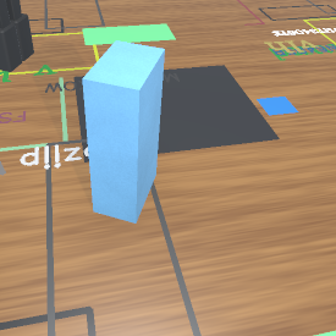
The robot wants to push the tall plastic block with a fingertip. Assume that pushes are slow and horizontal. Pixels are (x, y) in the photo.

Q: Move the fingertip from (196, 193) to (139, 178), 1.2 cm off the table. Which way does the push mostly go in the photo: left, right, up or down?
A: left

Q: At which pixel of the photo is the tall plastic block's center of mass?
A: (126, 136)

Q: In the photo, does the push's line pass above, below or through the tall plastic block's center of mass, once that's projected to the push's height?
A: Through it

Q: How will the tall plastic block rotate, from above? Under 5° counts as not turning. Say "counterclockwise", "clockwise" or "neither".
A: neither
